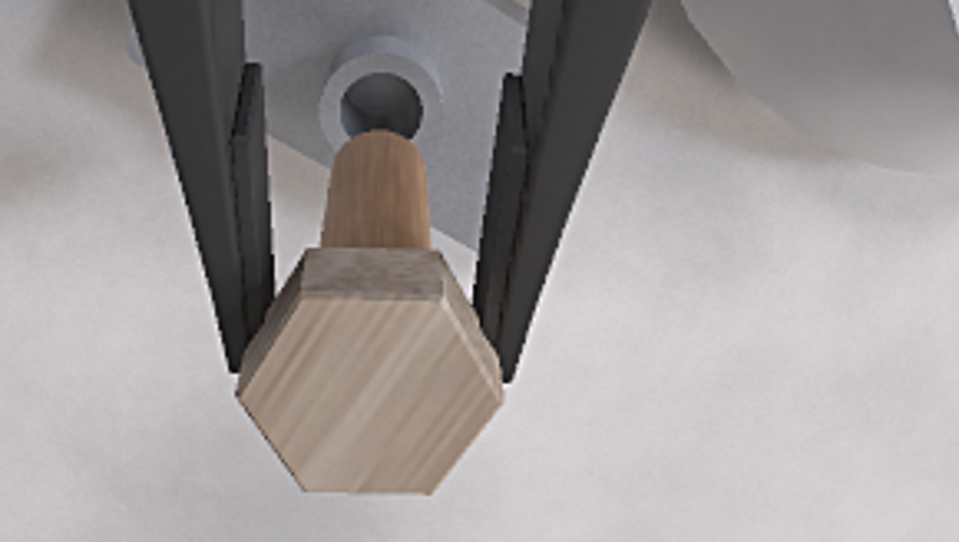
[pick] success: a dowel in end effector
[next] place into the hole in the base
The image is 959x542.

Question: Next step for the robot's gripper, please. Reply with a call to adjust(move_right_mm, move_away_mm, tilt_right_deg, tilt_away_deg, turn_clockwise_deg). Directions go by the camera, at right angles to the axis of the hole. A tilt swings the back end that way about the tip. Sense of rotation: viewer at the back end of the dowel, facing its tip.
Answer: adjust(-0.1, 0.0, 0, 0, 0)
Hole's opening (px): (381, 112)
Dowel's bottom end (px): (378, 175)
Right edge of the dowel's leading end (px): (426, 177)
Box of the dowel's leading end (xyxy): [331, 130, 426, 219]
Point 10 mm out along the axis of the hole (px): (380, 131)
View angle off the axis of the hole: 17°
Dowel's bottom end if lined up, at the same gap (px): (378, 175)
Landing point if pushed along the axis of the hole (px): (381, 112)
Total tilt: 0°
